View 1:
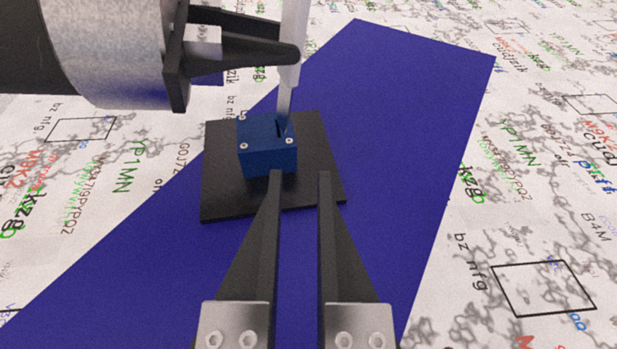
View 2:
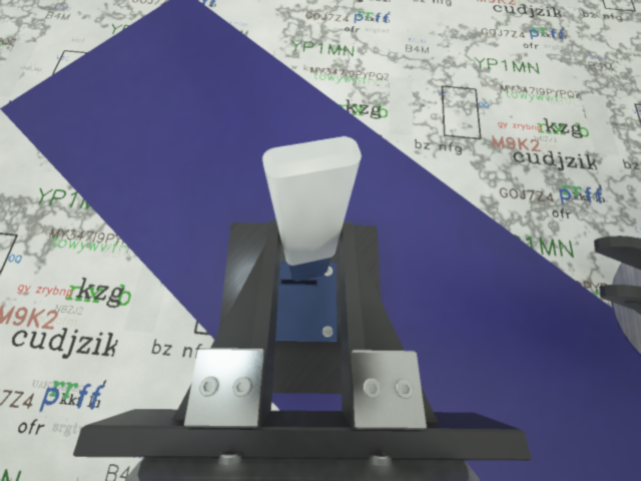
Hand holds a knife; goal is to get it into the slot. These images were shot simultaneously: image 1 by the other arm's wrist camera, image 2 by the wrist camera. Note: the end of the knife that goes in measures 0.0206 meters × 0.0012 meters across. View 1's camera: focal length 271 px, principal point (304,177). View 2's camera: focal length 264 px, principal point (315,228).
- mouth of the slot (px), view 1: (277,127)
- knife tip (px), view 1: (280,128)
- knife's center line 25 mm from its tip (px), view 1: (284,102)
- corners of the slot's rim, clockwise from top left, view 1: (274,118), (277,118), (281,136), (277,137)
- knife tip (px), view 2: (309,278)
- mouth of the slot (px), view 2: (299,281)
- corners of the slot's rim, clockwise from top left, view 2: (281,279), (317,280), (317,284), (281,283)
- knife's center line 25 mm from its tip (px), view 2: (309,265)
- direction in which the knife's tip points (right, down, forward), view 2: [-0.02, 0.42, 0.91]
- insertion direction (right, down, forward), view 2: [-0.02, 0.29, 0.96]
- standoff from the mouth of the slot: 5.0 mm
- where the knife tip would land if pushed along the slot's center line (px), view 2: (309,278)
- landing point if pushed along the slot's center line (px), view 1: (281,132)

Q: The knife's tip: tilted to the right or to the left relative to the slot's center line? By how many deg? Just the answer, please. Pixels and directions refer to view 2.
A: 0.4 deg left

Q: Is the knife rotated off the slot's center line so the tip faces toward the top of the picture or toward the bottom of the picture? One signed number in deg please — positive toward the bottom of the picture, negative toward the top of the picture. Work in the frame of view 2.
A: 8.3

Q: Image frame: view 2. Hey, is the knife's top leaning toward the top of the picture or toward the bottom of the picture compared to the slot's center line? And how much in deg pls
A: 8.3 deg up

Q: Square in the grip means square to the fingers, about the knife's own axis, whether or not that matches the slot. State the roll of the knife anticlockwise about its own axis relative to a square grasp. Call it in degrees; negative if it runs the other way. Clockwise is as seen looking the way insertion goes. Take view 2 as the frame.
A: 14.0

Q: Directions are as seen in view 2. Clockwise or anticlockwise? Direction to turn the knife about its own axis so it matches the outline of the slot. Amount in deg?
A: 14.0 deg clockwise

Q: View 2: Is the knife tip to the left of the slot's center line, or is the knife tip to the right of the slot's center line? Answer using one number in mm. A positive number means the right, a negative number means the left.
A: 6.4

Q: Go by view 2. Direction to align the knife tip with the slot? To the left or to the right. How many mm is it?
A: 6.4 mm left

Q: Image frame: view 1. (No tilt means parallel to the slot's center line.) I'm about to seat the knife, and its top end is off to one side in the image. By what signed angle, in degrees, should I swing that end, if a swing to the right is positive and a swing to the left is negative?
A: -8.3°

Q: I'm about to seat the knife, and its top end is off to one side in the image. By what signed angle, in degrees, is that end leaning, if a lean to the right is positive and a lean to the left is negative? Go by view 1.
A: 8.3°
